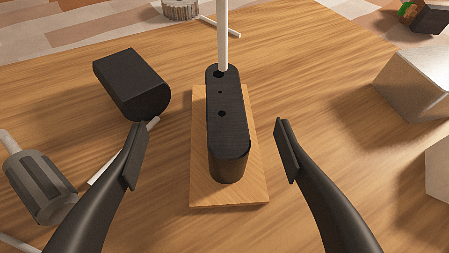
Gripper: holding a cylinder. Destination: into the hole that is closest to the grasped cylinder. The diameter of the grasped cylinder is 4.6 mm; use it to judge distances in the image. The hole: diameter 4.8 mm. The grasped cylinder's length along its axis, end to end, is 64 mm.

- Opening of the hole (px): (221, 113)
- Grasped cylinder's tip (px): (222, 68)
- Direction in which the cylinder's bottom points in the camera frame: [0.01, 0.59, 0.81]
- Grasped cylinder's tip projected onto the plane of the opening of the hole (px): (221, 107)
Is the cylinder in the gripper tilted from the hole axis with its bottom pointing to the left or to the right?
Right
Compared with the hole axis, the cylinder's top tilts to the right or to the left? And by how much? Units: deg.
Left, 2°
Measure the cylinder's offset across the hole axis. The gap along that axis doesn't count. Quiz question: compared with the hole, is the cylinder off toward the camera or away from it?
Away from it
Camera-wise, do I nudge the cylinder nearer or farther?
nearer
